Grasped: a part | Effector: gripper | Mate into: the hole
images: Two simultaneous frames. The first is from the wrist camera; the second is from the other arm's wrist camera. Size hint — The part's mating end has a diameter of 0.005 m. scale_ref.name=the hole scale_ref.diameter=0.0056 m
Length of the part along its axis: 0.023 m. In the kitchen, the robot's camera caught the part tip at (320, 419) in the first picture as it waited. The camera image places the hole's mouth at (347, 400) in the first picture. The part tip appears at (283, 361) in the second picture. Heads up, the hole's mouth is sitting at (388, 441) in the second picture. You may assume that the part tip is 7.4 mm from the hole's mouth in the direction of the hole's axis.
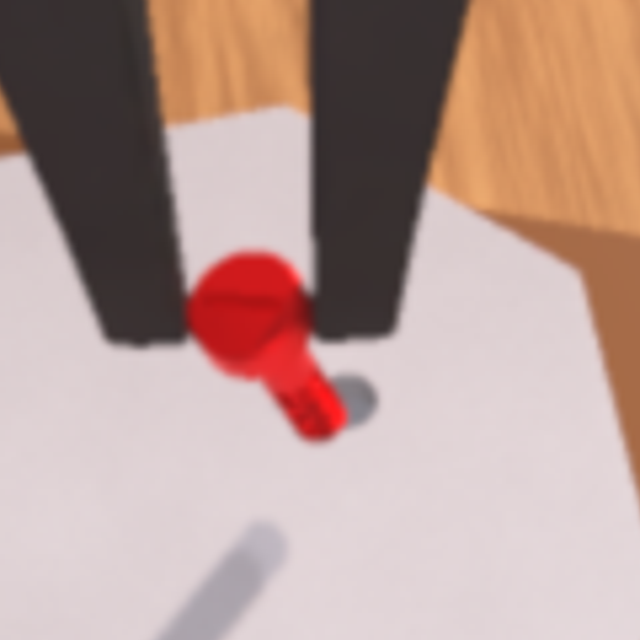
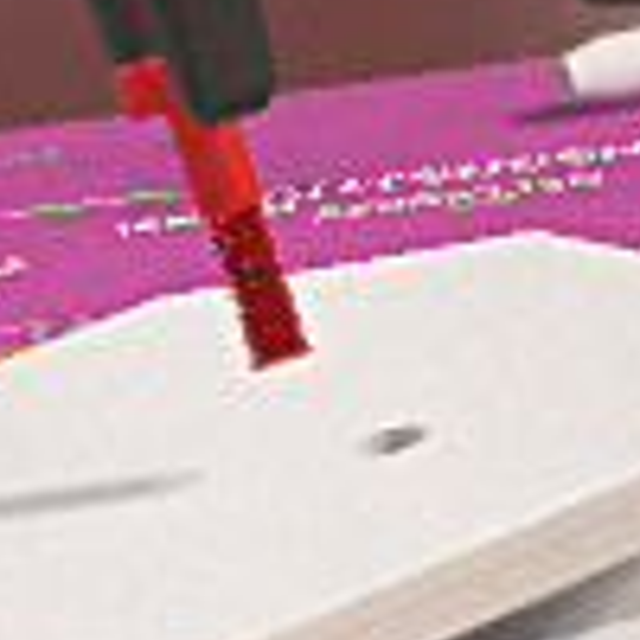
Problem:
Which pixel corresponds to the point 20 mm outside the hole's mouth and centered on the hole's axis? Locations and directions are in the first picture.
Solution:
(336, 297)
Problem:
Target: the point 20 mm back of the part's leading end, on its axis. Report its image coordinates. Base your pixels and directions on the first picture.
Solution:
(252, 317)
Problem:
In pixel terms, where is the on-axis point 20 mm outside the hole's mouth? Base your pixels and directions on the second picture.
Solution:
(312, 170)
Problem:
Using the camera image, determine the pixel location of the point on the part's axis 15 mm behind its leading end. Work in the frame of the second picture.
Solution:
(213, 154)
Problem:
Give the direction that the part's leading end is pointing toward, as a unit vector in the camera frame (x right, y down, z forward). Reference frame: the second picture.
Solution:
[0.32, 0.94, 0.06]
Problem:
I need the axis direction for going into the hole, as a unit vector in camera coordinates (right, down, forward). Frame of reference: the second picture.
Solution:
[0.28, 0.92, 0.26]
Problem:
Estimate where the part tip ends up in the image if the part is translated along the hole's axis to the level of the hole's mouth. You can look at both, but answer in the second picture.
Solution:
(311, 459)
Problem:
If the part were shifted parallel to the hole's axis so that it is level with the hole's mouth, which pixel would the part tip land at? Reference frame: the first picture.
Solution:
(325, 453)
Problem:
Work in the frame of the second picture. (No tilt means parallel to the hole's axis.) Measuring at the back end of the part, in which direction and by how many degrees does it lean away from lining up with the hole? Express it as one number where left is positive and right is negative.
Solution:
+3°
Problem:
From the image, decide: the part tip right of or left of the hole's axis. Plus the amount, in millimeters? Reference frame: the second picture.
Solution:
left, 5 mm
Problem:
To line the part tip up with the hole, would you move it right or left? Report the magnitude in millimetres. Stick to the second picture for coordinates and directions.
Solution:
right, 5 mm
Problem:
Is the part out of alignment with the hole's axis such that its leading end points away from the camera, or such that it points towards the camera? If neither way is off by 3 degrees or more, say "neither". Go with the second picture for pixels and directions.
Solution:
towards
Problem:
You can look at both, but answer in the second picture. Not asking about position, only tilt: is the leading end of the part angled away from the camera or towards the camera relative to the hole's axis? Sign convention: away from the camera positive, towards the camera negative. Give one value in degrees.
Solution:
-11
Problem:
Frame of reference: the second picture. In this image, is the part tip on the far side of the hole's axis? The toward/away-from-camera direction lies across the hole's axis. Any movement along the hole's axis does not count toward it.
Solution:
yes
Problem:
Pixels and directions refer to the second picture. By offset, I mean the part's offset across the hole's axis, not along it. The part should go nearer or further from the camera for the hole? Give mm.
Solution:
Nearer, 1 mm.
